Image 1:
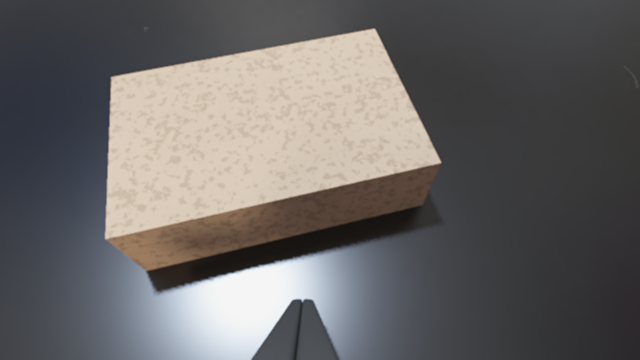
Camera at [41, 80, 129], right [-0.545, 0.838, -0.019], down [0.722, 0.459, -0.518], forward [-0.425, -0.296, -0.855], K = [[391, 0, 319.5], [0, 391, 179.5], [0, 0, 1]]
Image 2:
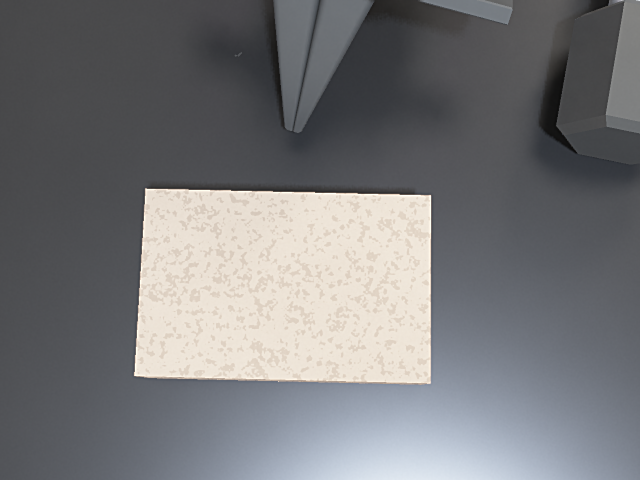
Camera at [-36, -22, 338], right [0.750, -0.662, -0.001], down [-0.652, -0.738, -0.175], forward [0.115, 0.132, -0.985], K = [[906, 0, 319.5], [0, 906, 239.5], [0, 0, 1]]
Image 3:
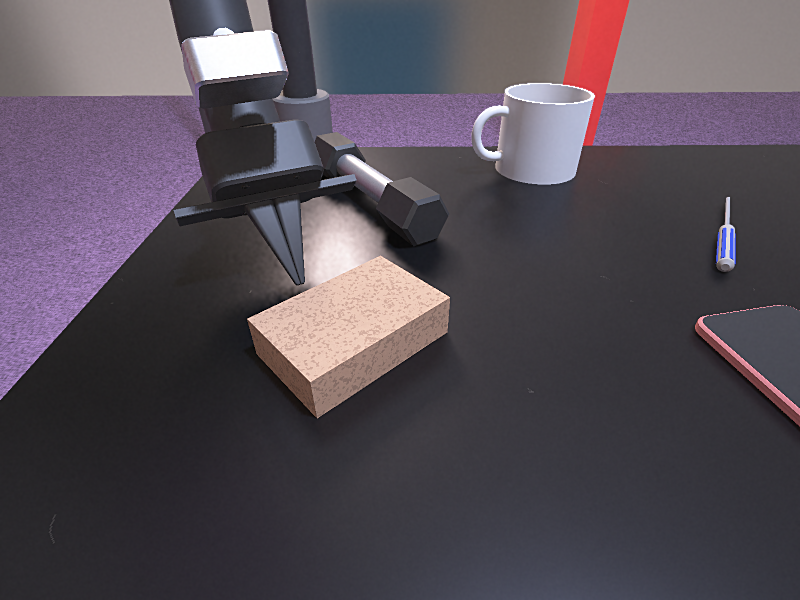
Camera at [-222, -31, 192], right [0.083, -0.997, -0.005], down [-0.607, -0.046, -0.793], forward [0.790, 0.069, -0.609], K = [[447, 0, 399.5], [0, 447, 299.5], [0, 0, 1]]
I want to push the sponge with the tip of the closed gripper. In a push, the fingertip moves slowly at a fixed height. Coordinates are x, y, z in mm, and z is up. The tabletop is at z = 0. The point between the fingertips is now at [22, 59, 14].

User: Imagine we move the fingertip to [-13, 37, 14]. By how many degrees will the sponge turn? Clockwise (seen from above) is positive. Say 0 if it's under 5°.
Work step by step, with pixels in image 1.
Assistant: The push goes from [302, 303] to [308, 181].
In image 1, it goes mostly up.
The center of mass is at [268, 141].
The push's line passes right of the center of mass.
Pushing up, right of the center of mass, turns it counterclockwise.
Answer: -8

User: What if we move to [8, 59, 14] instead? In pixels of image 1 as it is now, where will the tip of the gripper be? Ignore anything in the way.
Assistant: [328, 264]

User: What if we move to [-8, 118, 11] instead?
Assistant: [533, 331]

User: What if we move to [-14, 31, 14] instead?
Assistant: [295, 172]

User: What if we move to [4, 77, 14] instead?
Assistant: [388, 284]
